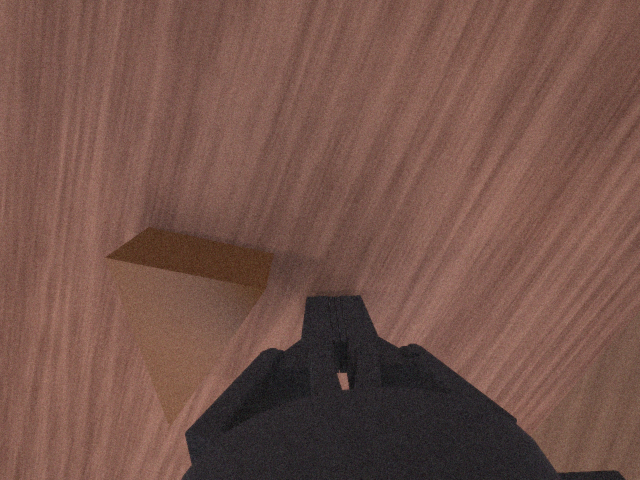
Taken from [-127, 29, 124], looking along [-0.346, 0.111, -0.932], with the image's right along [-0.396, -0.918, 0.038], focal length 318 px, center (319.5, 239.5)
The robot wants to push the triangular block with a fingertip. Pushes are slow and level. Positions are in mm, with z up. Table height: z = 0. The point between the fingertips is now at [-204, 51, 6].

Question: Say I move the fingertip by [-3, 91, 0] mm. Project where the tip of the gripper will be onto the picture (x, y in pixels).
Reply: [159, 384]

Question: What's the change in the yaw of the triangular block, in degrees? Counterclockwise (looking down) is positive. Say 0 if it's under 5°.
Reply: -22

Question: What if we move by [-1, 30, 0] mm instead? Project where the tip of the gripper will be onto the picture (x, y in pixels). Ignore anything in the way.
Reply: [272, 335]

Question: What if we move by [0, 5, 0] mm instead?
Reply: [323, 314]

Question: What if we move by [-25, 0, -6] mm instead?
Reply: [352, 344]
